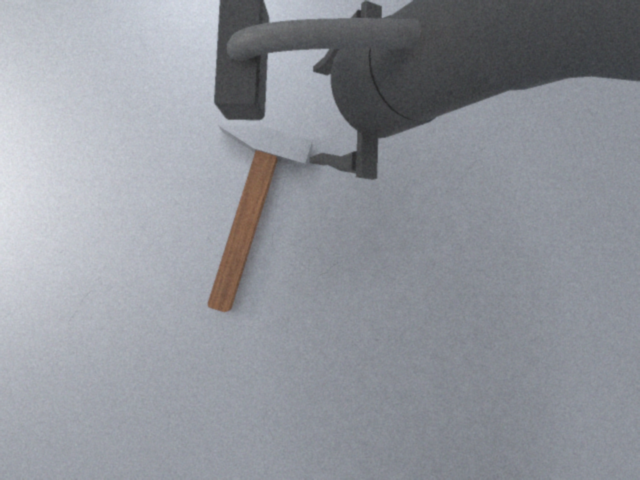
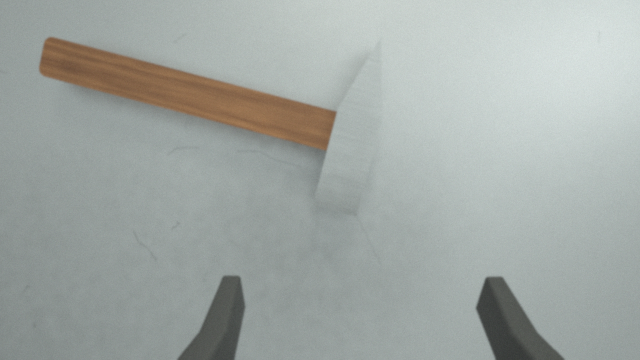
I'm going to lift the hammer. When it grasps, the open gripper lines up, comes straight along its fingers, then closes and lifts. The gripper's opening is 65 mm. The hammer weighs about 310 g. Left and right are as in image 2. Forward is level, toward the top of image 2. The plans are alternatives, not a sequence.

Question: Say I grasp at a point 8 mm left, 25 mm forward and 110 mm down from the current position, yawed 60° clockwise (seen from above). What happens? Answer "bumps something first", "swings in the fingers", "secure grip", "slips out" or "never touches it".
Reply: bumps something first

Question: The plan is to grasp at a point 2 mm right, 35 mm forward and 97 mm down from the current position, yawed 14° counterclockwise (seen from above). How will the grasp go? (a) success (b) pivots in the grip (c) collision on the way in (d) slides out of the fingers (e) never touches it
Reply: a

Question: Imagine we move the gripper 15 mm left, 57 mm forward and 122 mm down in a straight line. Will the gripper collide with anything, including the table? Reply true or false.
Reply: true
